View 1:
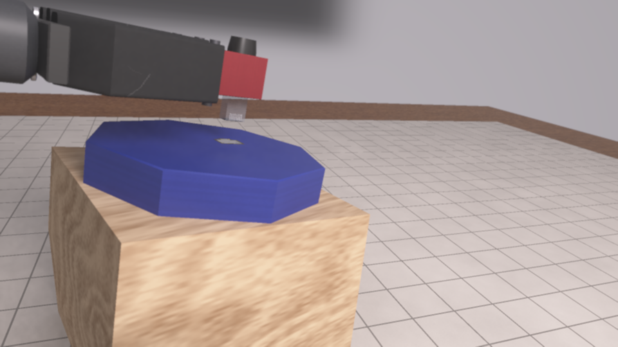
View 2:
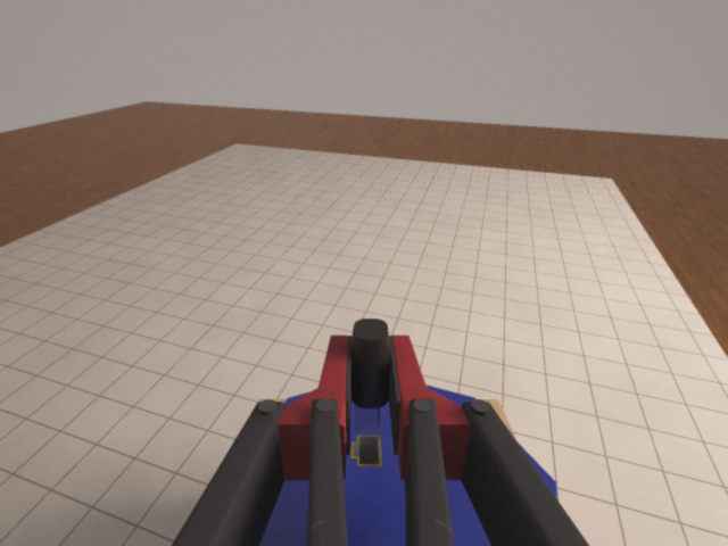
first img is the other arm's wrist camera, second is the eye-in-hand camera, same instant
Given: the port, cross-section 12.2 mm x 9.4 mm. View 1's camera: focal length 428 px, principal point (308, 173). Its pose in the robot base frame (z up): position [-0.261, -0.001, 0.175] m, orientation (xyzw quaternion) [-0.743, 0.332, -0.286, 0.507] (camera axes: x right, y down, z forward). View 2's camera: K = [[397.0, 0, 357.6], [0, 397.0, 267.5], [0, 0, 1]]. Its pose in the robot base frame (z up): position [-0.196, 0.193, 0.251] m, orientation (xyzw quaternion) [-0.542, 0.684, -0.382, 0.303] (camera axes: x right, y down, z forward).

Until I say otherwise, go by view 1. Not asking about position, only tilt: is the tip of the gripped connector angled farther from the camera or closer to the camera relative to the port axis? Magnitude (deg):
Closer, 0.1 degrees
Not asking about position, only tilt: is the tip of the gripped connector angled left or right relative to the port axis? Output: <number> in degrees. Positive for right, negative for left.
0.1
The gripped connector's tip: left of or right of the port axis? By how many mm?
0 mm
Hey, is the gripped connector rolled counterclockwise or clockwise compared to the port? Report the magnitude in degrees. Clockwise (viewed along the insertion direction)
0.0 degrees
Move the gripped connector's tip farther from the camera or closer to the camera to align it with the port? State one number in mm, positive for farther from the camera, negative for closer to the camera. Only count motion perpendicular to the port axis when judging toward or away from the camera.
0
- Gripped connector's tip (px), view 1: (231, 120)
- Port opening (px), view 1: (229, 141)
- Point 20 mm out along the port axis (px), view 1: (234, 105)
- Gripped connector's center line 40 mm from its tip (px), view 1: (243, 43)
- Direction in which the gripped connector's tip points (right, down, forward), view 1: [-0.19, 0.95, 0.24]
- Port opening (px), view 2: (369, 450)
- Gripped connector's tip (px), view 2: (369, 427)
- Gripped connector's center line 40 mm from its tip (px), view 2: (370, 335)
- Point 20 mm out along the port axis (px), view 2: (369, 409)
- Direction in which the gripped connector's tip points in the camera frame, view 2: [0.00, 0.91, 0.41]
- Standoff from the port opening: 12 mm
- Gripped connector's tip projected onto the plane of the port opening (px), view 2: (369, 450)
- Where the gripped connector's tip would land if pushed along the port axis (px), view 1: (228, 141)
